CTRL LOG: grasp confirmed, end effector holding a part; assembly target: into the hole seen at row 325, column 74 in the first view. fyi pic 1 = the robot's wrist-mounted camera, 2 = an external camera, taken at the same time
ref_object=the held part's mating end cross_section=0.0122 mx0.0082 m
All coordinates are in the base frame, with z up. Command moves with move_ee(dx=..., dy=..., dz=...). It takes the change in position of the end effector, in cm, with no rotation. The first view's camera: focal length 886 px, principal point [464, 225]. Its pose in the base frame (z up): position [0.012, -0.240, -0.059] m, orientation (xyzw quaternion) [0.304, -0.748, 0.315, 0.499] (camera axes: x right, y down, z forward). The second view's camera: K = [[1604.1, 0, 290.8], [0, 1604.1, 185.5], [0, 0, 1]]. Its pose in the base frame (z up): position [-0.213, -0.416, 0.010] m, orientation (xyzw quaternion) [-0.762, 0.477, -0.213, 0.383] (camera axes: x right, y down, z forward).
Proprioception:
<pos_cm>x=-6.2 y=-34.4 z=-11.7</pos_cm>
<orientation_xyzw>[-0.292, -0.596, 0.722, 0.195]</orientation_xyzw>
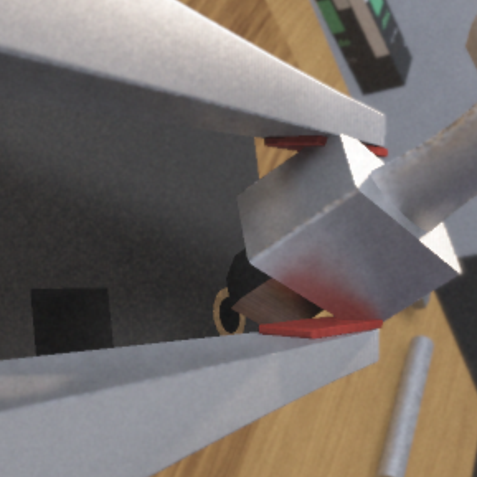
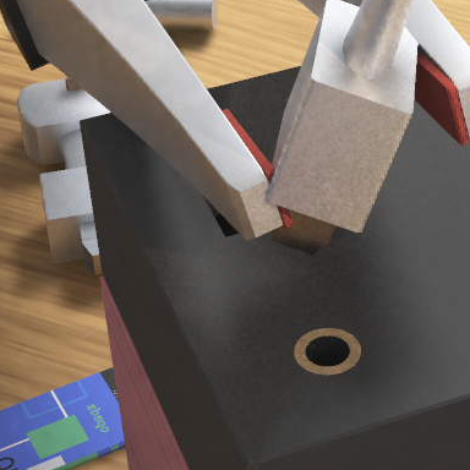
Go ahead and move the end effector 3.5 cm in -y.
move_ee(dx=0.0, dy=-3.5, dz=0.0)
